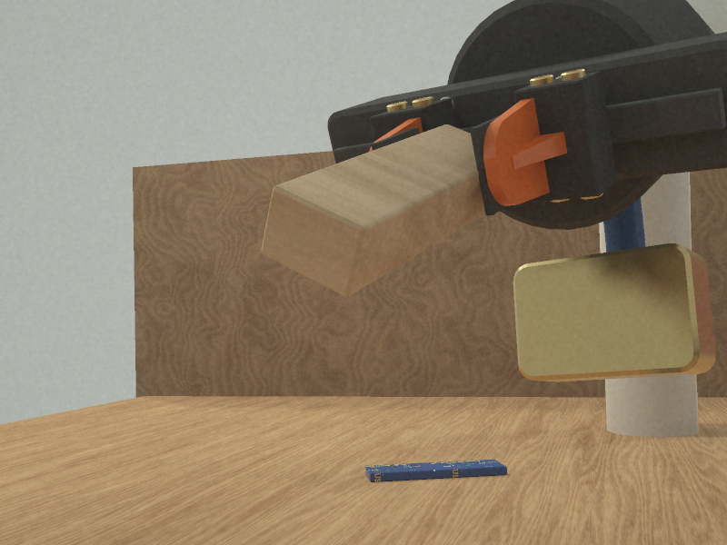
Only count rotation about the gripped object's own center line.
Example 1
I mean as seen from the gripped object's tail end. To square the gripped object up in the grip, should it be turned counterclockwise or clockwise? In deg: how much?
clockwise, 28°
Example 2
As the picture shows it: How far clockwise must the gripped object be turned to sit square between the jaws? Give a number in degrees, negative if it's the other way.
-28
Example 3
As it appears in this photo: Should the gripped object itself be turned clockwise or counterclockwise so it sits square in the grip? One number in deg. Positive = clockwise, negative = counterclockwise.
-28
